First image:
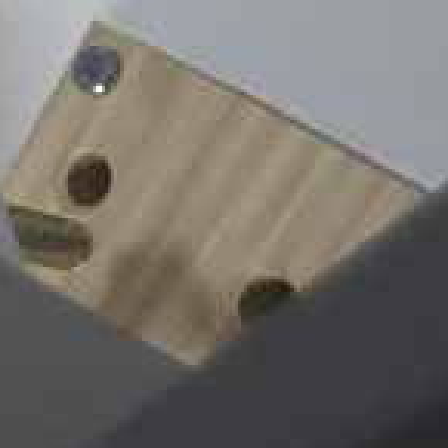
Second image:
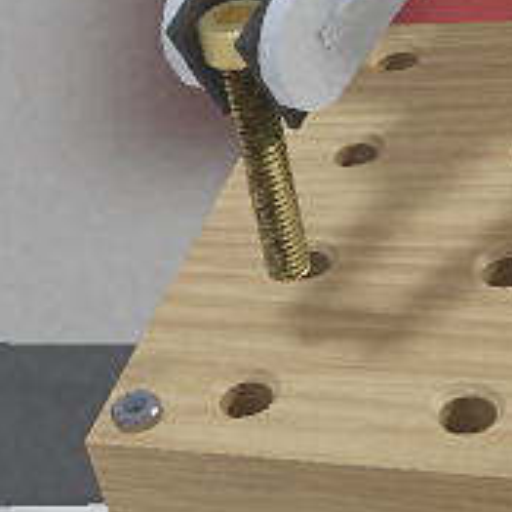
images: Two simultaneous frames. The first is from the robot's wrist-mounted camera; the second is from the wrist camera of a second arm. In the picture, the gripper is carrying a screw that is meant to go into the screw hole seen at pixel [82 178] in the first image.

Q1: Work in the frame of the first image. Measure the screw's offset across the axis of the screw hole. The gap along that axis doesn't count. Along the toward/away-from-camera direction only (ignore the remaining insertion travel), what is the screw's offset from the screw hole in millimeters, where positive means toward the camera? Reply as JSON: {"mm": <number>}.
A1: {"mm": 9.8}
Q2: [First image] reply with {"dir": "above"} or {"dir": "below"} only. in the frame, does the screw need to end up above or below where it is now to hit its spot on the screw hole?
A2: {"dir": "above"}
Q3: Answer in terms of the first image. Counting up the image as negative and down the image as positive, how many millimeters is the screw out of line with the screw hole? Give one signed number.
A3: +8.2 mm
